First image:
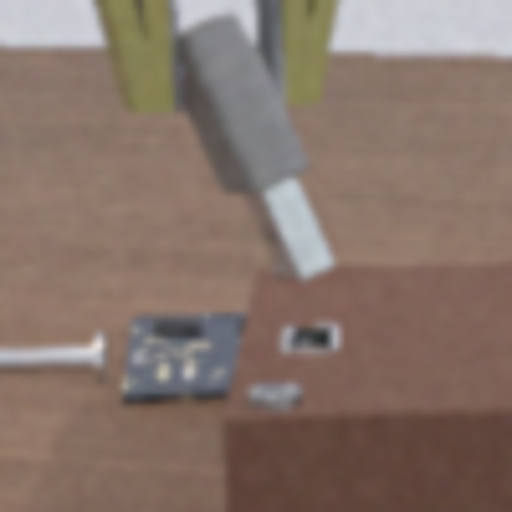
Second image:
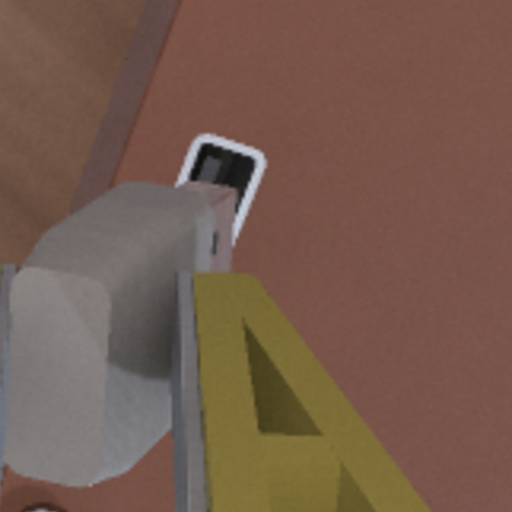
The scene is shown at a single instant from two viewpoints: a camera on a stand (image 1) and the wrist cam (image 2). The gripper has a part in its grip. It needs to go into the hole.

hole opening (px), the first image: (311, 338)
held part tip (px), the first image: (306, 271)
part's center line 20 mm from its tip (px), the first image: (239, 121)
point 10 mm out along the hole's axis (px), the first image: (308, 258)
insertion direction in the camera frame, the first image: [0.01, 0.98, 0.20]
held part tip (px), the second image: (206, 253)
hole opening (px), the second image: (205, 213)
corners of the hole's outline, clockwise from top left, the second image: (202, 140), (258, 158), (208, 285), (152, 267)
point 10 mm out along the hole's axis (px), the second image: (209, 261)
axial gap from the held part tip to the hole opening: 8 mm
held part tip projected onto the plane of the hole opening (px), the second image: (203, 213)
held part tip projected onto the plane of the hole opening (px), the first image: (309, 338)

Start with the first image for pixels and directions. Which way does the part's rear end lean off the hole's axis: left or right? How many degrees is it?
22° left

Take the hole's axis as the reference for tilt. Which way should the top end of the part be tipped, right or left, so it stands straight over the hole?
It should be tipped right.

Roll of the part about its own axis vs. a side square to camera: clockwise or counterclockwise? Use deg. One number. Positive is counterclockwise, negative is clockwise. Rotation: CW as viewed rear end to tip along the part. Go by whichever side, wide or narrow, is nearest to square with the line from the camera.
11

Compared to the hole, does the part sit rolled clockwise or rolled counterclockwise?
counterclockwise

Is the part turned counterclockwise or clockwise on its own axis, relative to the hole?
counterclockwise

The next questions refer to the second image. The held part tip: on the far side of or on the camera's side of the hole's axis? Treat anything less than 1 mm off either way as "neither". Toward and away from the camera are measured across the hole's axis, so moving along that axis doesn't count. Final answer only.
neither
